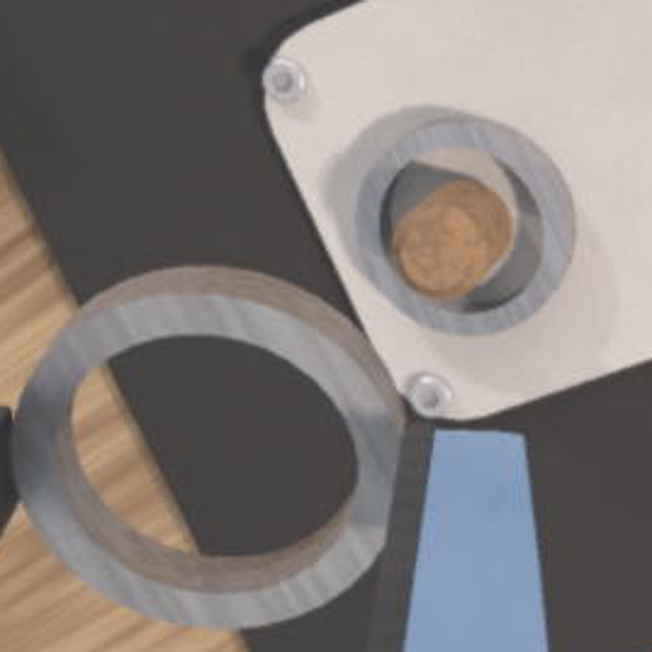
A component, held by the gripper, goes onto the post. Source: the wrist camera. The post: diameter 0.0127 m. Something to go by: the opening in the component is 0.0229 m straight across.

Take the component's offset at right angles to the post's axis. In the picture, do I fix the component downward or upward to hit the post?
Fix it downward in the picture.
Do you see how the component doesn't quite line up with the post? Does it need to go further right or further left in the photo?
It needs to go further left.
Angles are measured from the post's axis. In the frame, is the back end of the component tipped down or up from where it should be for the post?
down
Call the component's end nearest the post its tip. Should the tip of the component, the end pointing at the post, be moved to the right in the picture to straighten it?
Yes
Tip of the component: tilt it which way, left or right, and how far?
13.3° to the right
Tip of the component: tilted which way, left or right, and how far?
13.3° to the left
